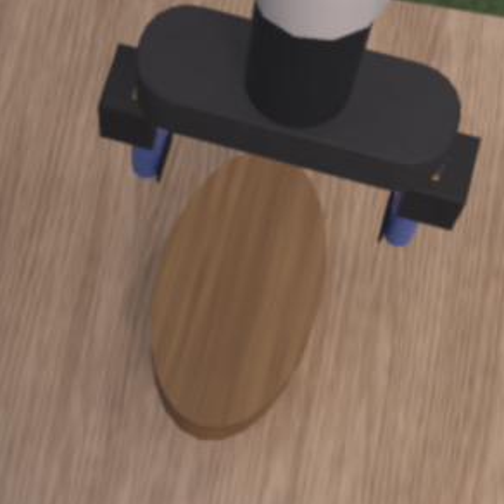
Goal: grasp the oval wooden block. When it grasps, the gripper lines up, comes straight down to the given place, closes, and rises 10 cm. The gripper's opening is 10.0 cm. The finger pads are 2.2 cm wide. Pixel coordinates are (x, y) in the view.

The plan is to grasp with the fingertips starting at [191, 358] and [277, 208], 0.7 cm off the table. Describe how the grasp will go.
A finger hits the oval wooden block on the way in.
